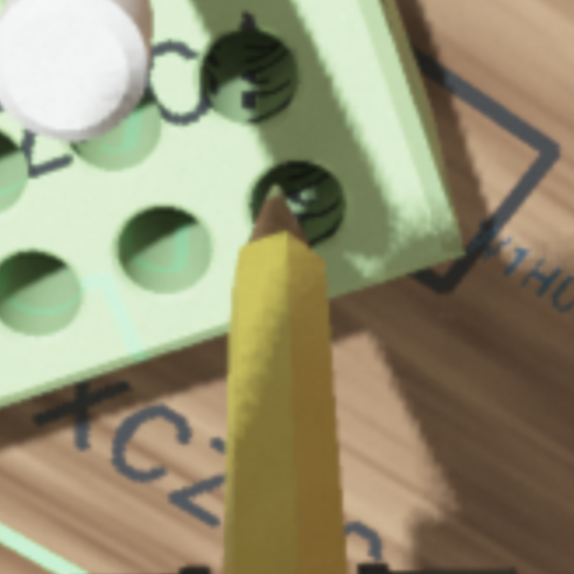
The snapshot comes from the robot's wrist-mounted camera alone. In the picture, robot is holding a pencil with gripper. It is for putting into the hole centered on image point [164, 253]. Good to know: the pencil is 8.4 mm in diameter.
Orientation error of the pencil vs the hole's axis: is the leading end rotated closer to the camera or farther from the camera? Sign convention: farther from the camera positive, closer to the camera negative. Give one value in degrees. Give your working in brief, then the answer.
If it were straight, the pencil would be seen about 21° from end-on
It's seen about 21° from end-on
Its back end leans 21 - 21 = 0°
=> 0
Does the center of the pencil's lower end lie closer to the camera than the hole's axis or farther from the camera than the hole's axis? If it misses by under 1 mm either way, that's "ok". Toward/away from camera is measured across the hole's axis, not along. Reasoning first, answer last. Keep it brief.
Leading end at [275, 189], hole at [164, 253]
Gap along the axis ≈ 1.6 mm
Pushed straight in, it lands at [275, 183]
Its miss has a component of 75.1 px closer to the camera
Scale that way ≈ 9.84 px/mm
Offset = 75.1 / 9.84 = 7.6 mm
=> closer
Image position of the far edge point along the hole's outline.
[163, 296]
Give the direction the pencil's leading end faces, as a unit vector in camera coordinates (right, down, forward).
[0.01, -0.46, 0.89]
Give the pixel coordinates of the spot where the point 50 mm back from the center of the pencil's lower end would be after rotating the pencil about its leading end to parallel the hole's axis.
[280, 448]
